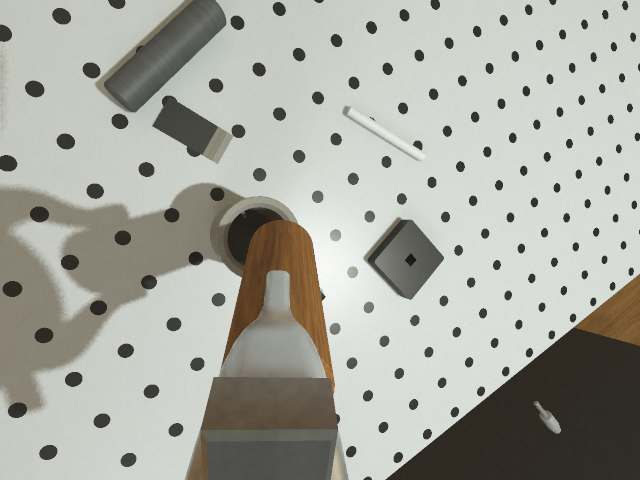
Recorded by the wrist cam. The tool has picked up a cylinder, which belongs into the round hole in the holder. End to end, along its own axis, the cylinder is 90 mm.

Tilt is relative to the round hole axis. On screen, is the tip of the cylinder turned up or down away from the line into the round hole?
up
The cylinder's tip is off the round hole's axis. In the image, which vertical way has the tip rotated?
Up
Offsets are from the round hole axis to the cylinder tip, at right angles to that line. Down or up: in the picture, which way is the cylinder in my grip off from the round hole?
down
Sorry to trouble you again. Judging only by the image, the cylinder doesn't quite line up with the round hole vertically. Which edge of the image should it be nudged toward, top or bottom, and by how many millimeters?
Top, 4.3 mm
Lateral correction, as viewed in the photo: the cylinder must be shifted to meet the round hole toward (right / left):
Left
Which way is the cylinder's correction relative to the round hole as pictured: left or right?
Left
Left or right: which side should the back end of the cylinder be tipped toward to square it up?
Right
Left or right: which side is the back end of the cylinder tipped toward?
Left
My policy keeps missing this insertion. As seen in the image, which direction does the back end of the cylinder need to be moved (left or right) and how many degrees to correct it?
Right, 14 degrees
